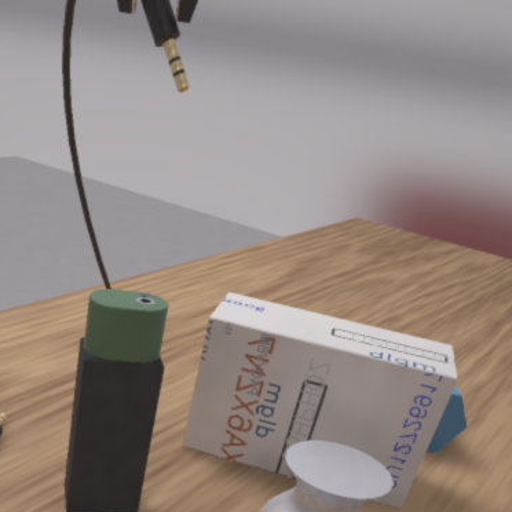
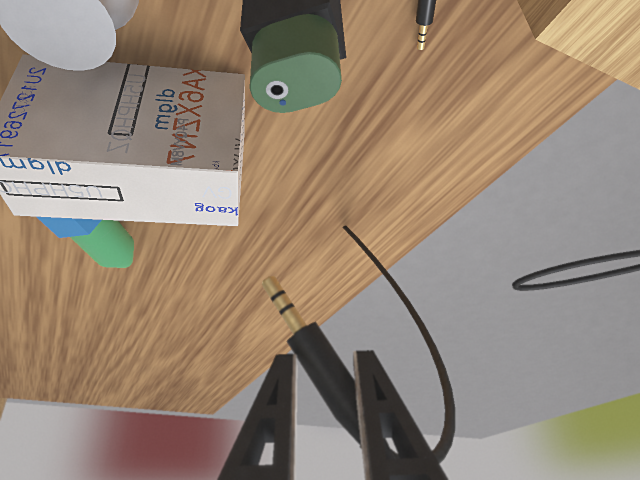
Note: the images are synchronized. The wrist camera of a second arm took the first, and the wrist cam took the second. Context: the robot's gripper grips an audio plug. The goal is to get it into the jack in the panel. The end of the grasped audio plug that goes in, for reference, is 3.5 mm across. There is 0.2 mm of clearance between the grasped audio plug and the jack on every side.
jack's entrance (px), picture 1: (145, 301)
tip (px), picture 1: (184, 90)
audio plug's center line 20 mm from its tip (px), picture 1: (160, 17)
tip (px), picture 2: (267, 278)
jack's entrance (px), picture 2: (277, 90)
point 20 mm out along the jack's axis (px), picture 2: (276, 138)
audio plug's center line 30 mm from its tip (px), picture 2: (343, 397)
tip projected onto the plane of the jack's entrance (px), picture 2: (272, 90)
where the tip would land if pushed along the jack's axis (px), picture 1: (149, 301)

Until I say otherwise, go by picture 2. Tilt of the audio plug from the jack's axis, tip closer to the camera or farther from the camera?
closer

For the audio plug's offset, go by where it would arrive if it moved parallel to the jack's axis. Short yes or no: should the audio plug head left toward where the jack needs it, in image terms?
No

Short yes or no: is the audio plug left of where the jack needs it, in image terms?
Yes

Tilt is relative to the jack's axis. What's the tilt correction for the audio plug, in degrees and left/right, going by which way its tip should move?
32.8° right

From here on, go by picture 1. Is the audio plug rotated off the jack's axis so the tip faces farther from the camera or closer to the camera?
closer

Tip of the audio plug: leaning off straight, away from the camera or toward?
Toward

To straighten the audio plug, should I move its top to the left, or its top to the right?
Top to the right

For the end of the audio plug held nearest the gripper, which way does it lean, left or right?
left
